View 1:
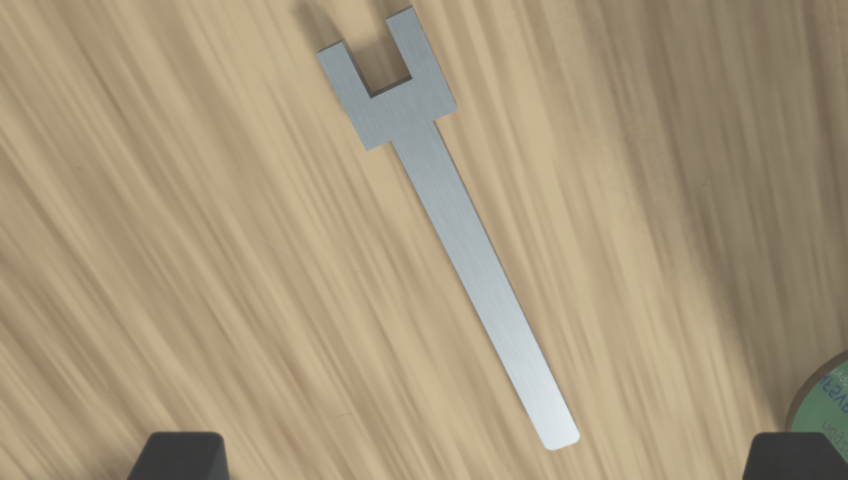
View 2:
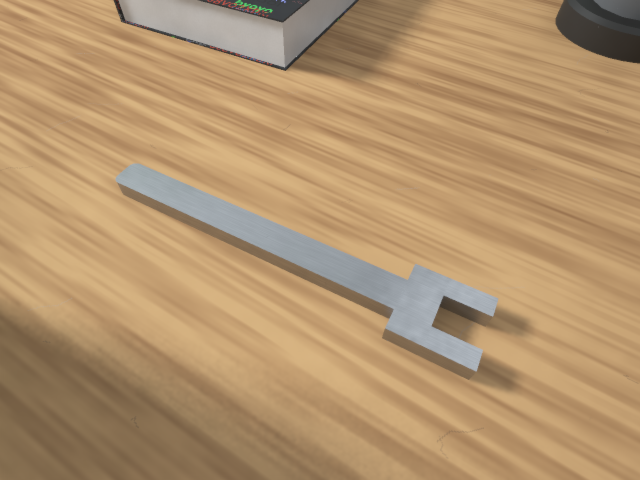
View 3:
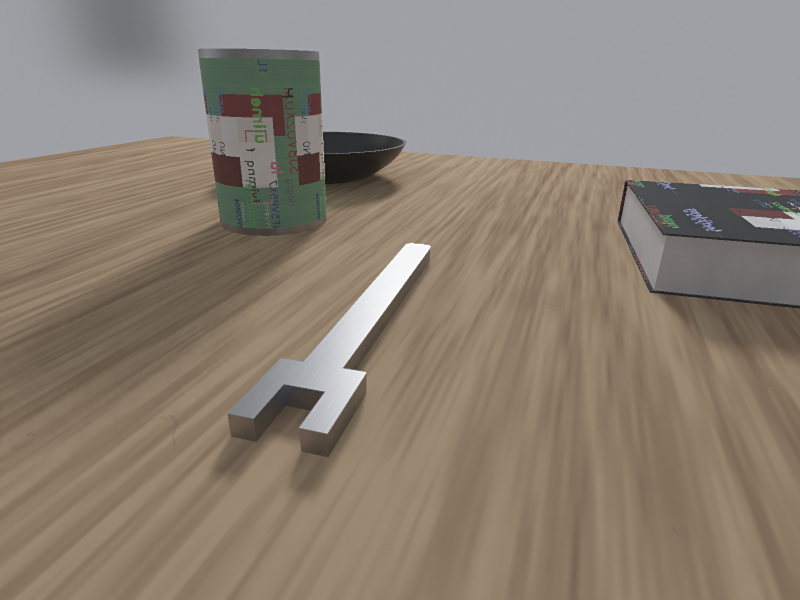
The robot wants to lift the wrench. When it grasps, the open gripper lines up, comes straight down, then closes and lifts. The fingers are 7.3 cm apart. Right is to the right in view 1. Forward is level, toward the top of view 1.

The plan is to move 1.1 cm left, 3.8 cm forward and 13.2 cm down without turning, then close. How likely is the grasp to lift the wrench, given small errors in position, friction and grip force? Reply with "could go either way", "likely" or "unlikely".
could go either way

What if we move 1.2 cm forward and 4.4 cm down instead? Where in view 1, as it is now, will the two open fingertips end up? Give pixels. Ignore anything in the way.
(279, 244) and (657, 245)

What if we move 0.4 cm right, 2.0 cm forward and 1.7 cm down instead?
(266, 275) and (745, 276)

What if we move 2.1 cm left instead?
(77, 457) and (597, 457)

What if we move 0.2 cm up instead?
(224, 465) and (750, 465)

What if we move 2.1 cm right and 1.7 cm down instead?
(382, 381) and (826, 382)

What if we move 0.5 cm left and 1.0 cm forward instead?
(178, 397) and (721, 397)

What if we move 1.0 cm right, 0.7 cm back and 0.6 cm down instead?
(310, 463) and (787, 463)
